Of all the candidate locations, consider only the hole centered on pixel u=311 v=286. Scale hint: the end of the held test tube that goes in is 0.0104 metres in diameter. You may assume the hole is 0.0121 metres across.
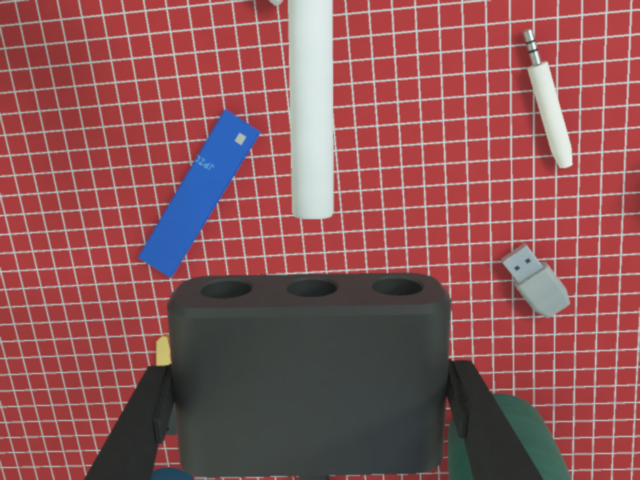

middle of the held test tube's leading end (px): (312, 215)
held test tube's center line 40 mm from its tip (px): (310, 50)
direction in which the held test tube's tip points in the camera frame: [0.01, 0.98, 0.21]

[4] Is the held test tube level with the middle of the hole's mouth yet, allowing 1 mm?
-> no
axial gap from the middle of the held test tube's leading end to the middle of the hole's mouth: 14 mm
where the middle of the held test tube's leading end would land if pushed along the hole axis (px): (313, 268)

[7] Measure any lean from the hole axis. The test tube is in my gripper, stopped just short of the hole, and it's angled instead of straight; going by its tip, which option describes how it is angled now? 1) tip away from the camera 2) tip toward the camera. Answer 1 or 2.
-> 2

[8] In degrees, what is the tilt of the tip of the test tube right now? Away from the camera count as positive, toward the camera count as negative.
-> -5.5°

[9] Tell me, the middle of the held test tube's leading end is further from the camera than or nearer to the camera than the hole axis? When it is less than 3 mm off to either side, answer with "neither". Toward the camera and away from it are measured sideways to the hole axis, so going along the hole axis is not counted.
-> further

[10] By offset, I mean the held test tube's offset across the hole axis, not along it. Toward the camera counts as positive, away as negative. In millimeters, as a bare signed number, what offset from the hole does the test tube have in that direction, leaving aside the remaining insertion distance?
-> -12
